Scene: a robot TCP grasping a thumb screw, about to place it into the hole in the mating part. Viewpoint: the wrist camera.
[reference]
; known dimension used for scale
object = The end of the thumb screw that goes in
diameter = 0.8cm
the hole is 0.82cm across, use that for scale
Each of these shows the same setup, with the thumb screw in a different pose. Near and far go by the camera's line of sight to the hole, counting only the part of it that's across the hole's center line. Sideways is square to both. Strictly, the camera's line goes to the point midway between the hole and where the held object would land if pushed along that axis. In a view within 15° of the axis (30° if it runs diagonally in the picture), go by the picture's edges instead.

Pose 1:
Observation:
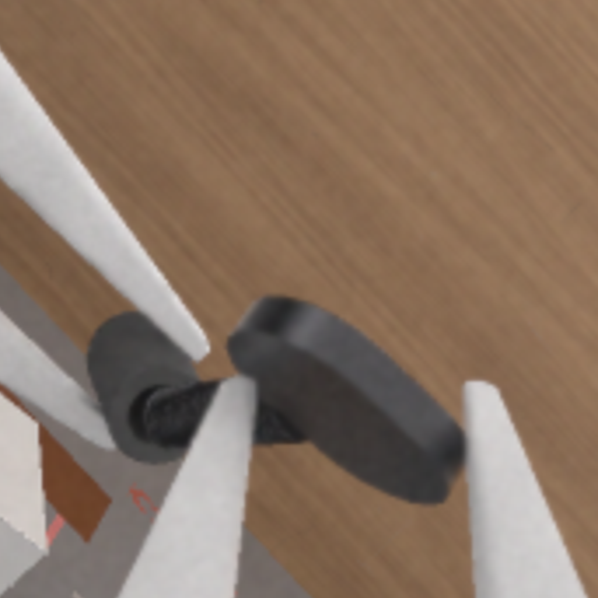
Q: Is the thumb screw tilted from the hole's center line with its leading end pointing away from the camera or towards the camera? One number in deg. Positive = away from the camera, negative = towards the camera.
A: 12

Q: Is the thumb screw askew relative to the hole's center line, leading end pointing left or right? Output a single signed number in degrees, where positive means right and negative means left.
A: -23

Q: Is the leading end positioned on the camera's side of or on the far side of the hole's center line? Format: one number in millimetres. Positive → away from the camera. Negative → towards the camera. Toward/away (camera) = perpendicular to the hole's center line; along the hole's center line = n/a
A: -3

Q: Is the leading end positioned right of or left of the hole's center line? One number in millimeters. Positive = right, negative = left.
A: 1

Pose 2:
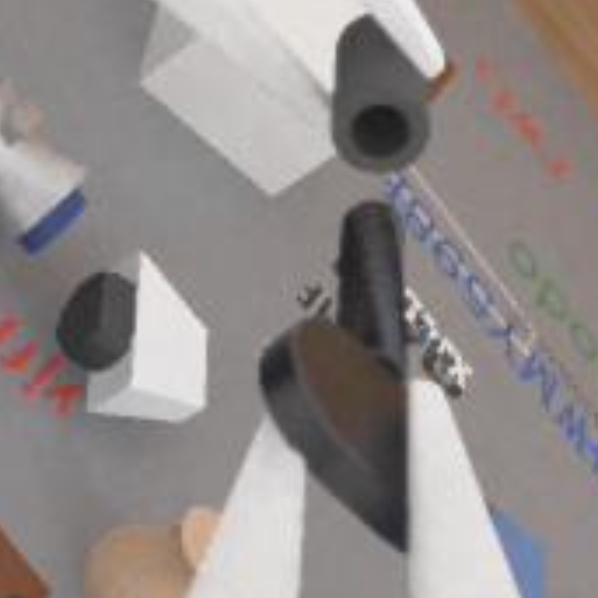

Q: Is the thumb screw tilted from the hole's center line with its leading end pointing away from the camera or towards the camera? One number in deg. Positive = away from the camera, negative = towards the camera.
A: 0

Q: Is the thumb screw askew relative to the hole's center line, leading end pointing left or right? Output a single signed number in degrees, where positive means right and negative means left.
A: 0

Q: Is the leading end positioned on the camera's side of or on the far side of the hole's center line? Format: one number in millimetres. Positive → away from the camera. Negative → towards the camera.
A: 2

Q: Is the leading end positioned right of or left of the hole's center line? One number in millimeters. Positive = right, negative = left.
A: -1

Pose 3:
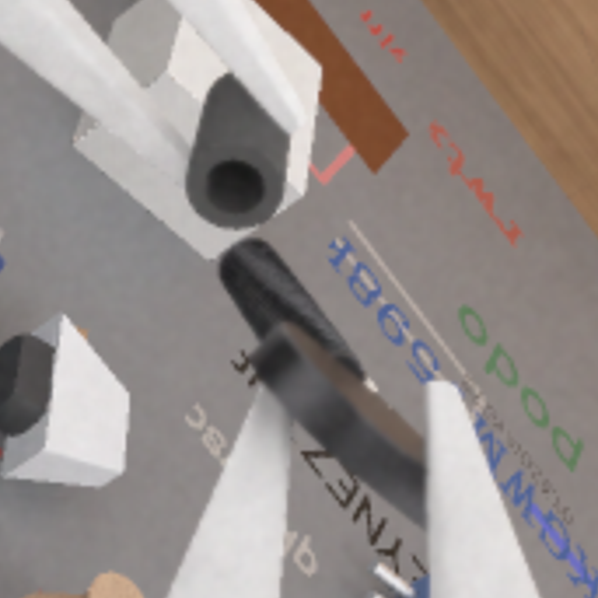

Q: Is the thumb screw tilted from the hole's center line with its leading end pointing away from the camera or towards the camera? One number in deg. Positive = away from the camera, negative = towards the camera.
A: 8

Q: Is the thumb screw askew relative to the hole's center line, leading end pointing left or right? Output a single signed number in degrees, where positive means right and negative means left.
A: -19

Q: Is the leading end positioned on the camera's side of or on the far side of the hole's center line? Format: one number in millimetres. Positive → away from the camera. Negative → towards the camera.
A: 0

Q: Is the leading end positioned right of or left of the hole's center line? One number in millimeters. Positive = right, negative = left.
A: 3

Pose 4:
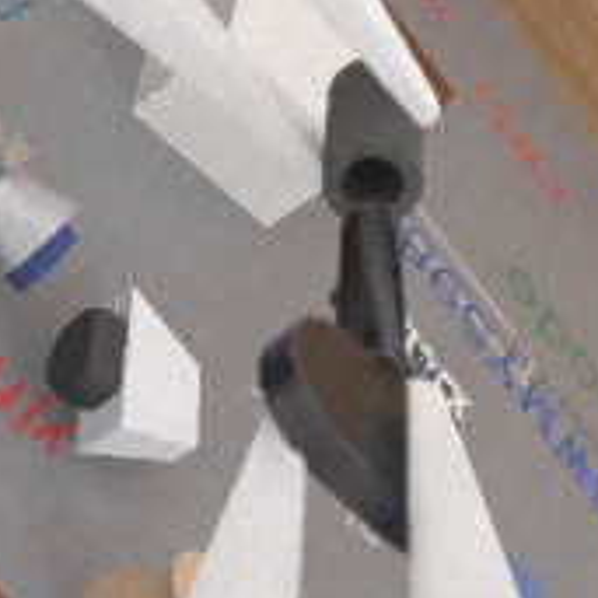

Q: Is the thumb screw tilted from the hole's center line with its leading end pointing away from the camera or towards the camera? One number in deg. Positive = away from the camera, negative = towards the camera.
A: 0

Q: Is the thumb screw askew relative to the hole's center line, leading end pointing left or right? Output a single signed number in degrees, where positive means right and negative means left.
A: 0

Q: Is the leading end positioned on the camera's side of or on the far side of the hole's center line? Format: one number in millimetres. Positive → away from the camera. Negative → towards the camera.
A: 0

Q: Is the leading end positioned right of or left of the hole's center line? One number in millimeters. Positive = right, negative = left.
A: 0
